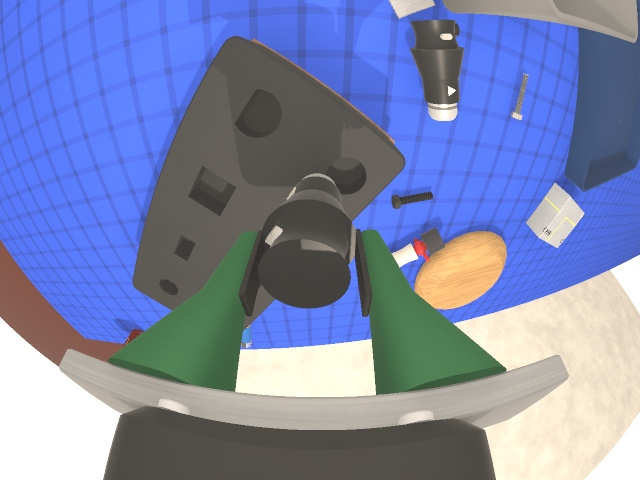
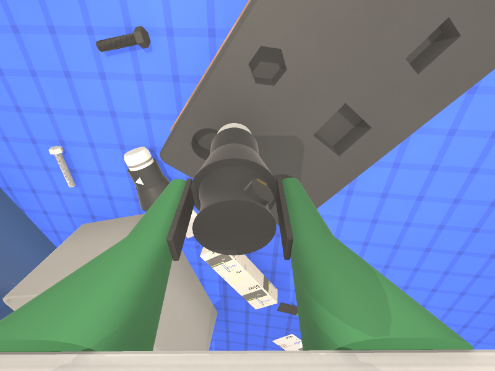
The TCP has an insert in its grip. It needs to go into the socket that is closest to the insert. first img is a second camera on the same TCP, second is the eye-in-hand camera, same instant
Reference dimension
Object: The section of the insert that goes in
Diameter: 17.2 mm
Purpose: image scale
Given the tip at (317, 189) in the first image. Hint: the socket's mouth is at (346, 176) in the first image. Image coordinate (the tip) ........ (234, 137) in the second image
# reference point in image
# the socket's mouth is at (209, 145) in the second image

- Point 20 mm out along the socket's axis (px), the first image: (349, 196)
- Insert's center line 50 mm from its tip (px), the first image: (306, 261)
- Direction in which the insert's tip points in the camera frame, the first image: [0.05, -0.56, 0.83]
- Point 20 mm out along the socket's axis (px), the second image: (204, 167)
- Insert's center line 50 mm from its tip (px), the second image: (234, 213)
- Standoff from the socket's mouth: 2.7 mm
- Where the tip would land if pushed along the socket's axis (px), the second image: (234, 135)
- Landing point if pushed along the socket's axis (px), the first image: (317, 187)
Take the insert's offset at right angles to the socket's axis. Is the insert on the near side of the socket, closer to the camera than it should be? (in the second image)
Yes
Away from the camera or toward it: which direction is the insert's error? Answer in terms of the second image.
Toward the camera.
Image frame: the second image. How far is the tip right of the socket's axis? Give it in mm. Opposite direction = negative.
+11.3
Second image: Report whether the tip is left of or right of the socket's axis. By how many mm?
Right, 11.3 mm
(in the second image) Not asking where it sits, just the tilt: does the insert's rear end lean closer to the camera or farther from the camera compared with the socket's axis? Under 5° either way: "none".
none
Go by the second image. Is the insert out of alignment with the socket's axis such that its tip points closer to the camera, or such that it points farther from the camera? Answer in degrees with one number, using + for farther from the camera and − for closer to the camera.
-1
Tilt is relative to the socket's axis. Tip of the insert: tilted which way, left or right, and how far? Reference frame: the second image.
2° to the left
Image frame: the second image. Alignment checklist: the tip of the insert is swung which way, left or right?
left
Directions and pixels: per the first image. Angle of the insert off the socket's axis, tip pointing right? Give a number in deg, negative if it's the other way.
+1
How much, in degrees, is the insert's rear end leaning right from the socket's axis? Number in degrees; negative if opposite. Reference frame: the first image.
-1
